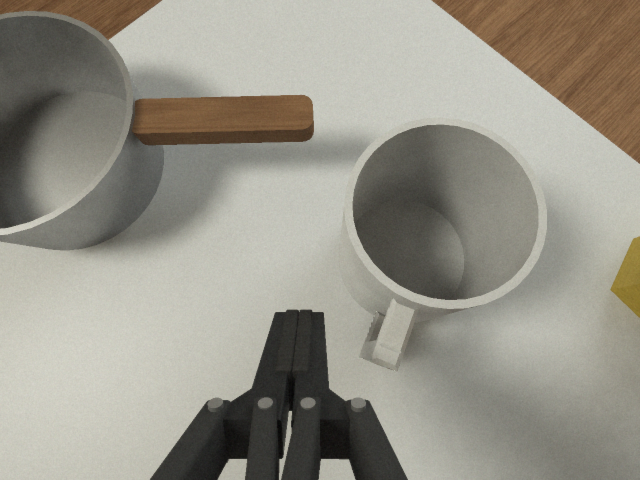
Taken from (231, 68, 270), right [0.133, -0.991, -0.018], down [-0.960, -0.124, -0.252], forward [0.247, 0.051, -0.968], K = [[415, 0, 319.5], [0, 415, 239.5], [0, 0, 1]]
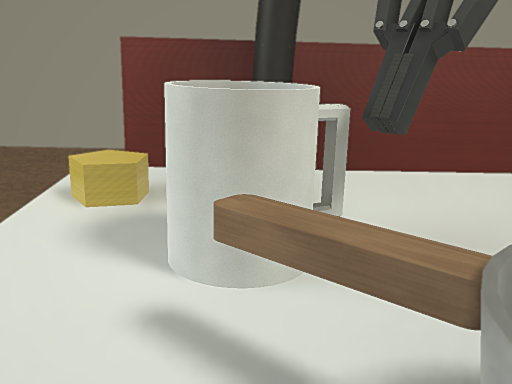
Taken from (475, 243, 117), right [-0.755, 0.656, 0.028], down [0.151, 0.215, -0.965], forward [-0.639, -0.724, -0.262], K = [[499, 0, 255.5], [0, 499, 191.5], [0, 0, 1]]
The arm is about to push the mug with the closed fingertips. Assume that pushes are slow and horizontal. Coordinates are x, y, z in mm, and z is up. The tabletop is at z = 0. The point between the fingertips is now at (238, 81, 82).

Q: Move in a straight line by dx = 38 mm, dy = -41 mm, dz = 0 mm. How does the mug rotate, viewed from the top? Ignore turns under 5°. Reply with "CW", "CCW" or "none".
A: none

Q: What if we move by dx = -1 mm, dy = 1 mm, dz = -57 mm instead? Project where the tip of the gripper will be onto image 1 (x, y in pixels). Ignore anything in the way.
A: (305, 333)

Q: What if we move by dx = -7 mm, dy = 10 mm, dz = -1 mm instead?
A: (275, 341)

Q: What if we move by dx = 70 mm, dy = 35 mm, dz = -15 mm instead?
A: (255, 184)

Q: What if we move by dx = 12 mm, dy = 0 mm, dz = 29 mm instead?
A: (299, 292)
